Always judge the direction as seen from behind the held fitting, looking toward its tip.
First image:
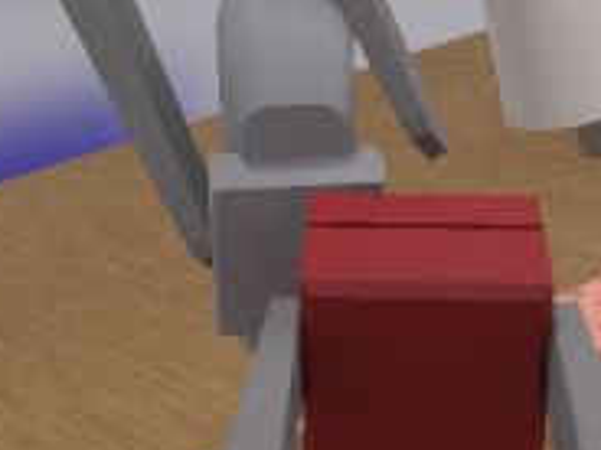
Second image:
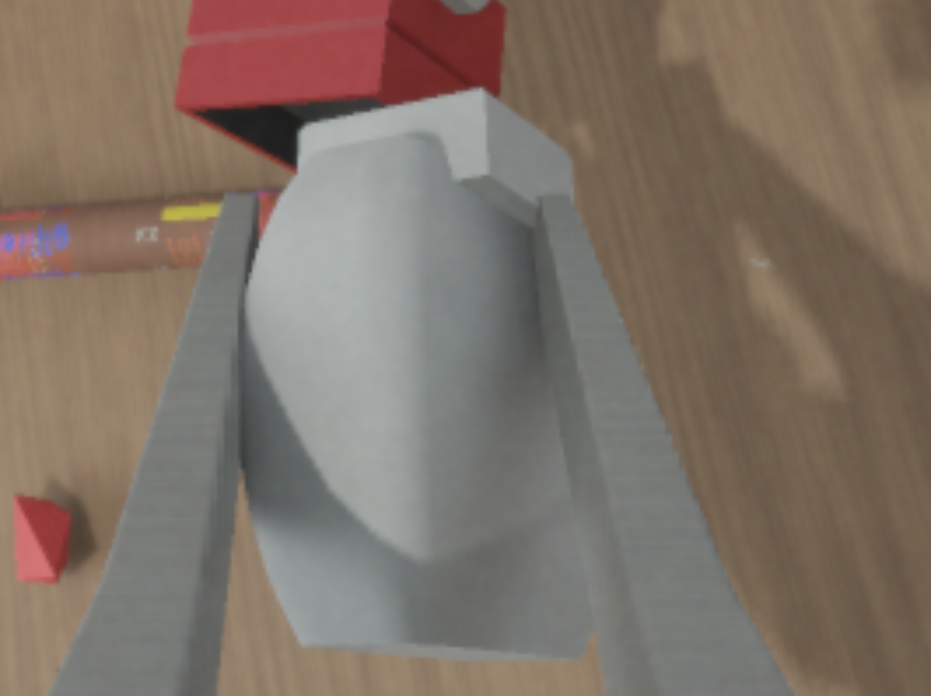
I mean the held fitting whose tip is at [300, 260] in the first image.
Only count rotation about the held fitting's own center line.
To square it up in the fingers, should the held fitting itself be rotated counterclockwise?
No
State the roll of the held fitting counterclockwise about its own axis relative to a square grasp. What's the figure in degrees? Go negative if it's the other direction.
30.0
